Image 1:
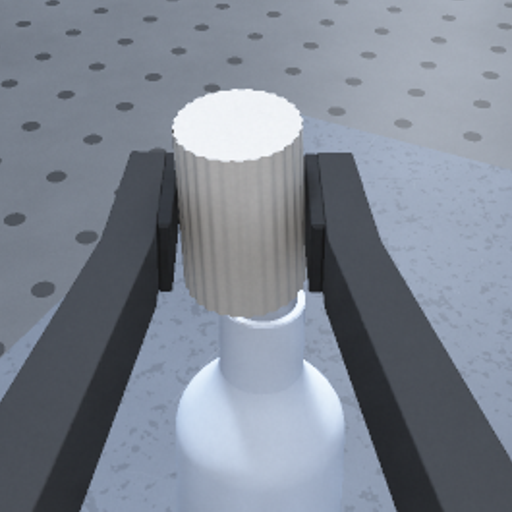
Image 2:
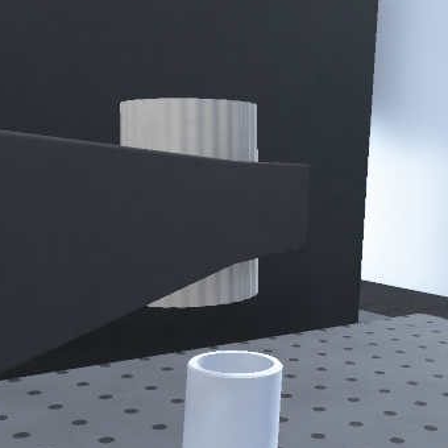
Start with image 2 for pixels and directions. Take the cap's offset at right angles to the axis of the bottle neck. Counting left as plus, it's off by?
8.0 mm
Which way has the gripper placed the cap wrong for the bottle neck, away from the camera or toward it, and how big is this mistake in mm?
Toward the camera, 6.1 mm.
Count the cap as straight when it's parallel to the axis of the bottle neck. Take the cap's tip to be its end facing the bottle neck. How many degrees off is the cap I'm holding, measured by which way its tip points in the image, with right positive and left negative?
3.9°
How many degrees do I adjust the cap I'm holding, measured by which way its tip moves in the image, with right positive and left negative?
-3.9°
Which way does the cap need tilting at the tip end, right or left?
Left
